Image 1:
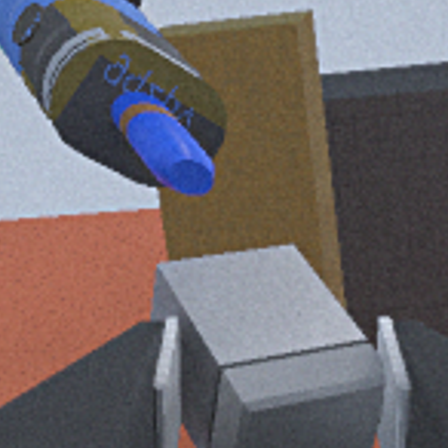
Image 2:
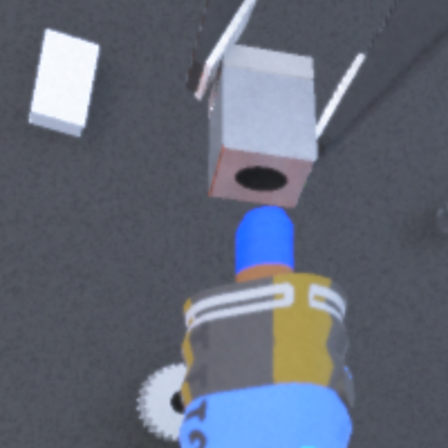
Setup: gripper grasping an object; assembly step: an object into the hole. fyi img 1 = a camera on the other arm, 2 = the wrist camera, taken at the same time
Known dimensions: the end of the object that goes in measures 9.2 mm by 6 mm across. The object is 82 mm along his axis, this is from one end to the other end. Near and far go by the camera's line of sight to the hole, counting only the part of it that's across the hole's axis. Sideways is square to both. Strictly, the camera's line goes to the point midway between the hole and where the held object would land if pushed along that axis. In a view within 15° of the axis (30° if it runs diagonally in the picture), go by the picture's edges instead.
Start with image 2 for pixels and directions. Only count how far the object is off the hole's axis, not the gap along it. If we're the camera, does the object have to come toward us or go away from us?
away from us
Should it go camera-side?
No.
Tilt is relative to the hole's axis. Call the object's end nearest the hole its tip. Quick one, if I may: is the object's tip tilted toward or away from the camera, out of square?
Toward
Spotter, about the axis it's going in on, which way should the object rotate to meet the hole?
Clockwise
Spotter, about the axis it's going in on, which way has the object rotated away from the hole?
Counterclockwise
